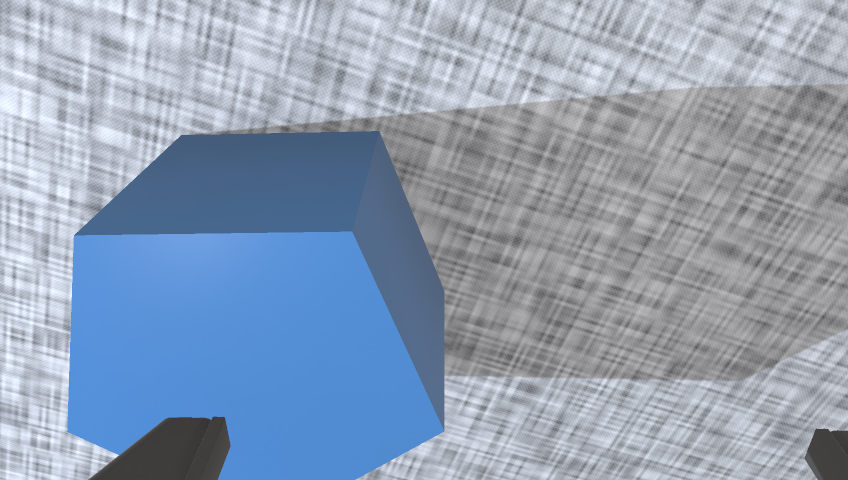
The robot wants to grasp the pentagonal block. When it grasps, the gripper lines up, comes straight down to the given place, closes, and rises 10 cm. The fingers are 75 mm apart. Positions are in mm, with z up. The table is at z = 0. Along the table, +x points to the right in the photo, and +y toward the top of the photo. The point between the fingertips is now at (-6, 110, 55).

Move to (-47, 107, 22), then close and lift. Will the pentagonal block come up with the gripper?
Yes

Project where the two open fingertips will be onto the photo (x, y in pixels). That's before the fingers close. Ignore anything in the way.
(61, 303) and (478, 309)

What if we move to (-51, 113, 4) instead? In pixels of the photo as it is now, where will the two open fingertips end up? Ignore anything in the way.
(77, 227) and (452, 232)

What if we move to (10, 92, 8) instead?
(383, 326) and (748, 332)
